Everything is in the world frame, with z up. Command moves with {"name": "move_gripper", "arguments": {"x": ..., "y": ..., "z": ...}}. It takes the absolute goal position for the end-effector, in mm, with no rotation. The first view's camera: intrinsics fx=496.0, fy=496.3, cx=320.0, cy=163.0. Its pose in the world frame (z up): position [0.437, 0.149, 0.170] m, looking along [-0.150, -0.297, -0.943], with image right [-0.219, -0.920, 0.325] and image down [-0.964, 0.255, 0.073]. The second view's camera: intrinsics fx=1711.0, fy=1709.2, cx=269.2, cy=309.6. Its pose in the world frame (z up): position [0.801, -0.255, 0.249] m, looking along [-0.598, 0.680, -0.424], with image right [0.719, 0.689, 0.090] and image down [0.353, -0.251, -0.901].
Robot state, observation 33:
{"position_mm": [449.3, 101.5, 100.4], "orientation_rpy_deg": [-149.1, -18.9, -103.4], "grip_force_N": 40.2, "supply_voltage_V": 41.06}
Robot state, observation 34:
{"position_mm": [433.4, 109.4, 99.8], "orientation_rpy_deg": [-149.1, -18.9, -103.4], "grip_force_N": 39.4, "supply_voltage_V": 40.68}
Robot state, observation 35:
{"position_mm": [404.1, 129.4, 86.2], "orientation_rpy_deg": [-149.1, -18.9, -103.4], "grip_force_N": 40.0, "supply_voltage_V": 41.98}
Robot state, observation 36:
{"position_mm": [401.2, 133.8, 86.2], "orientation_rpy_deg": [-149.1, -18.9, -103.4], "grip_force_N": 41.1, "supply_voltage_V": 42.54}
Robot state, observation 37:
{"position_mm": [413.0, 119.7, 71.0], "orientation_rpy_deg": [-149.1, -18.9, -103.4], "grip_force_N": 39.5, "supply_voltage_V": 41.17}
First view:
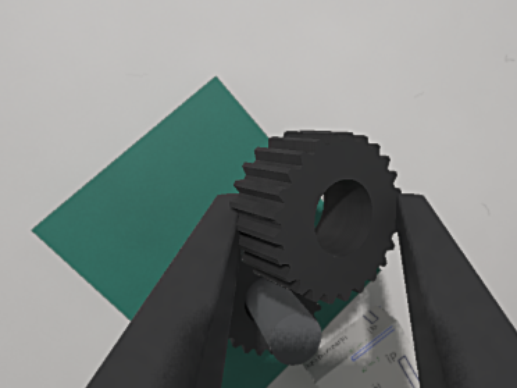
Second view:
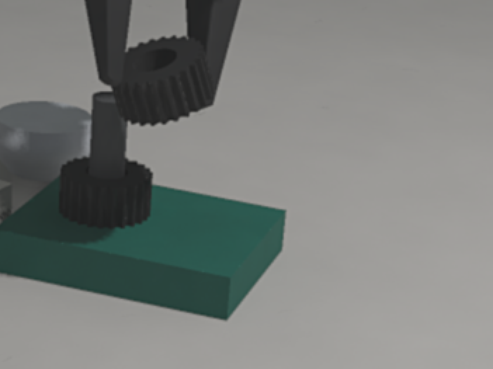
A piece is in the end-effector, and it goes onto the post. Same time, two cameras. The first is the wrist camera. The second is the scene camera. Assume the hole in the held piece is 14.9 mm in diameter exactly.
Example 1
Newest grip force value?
39.5 N

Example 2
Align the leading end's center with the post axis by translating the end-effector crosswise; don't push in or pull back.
{"name": "move_gripper", "arguments": {"x": 379.7, "y": 125.0, "z": 71.0}}

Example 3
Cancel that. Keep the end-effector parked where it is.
{"name": "move_gripper", "arguments": {"x": 413.0, "y": 119.7, "z": 71.0}}
